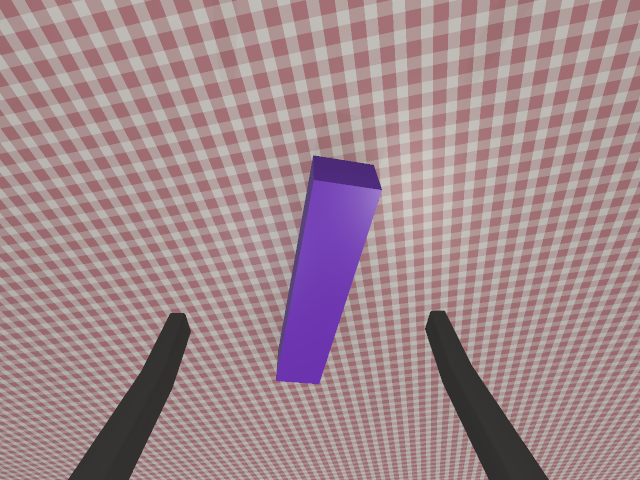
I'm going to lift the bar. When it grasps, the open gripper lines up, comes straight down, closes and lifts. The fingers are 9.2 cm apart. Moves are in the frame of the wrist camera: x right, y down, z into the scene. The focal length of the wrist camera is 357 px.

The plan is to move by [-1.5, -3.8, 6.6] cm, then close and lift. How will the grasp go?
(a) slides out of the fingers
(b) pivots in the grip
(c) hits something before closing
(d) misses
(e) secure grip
e

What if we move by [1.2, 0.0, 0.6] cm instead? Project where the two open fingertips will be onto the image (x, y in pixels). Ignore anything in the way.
[225, 319] and [453, 317]

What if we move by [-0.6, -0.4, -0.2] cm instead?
[169, 314] and [412, 311]

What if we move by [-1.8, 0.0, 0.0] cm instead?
[141, 322] and [381, 320]

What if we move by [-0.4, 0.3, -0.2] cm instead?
[175, 332] and [417, 329]
